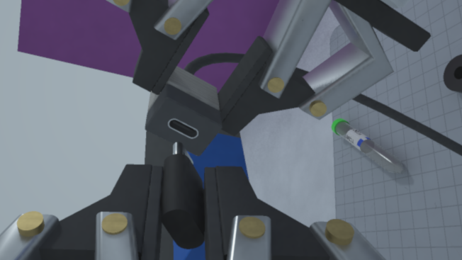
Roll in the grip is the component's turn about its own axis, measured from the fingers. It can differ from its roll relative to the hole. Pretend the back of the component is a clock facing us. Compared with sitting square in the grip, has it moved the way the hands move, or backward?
It has moved backward, 26°.
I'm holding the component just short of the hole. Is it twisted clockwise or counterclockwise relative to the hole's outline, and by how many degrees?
Clockwise, 34 degrees.
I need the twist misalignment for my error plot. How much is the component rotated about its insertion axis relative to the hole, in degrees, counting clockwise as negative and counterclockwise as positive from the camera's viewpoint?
-34°
